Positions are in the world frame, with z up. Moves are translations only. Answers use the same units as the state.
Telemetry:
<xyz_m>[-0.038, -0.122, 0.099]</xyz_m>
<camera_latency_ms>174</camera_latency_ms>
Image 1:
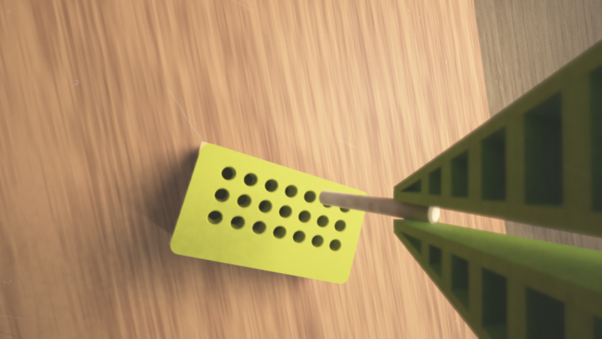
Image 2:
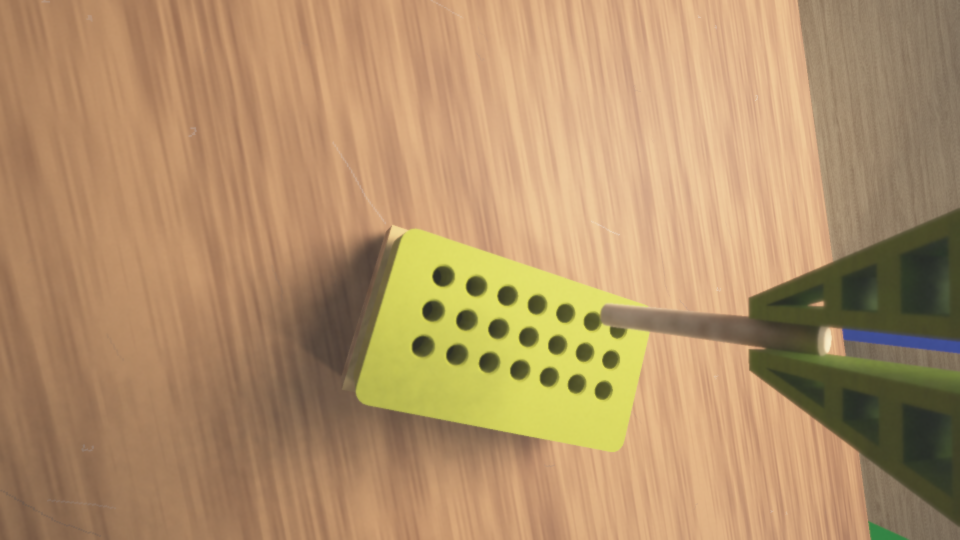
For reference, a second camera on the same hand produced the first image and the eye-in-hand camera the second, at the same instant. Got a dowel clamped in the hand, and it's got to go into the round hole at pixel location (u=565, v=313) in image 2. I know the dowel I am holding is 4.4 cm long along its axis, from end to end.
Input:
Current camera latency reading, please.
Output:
174 ms
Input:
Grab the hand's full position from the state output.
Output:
[-0.038, -0.122, 0.099]
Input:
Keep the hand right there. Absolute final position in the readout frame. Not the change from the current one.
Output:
[-0.038, -0.122, 0.099]
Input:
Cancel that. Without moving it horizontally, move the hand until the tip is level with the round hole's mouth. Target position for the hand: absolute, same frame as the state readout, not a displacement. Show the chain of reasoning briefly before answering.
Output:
Now at [-0.038, -0.122, 0.099]
Move by [0.000, 0.000, -0.028]
x: -0.038 + 0.000 = -0.038
y: -0.122 + 0.000 = -0.122
z: 0.099 - 0.028 = 0.071
Final answer: [-0.038, -0.122, 0.071]
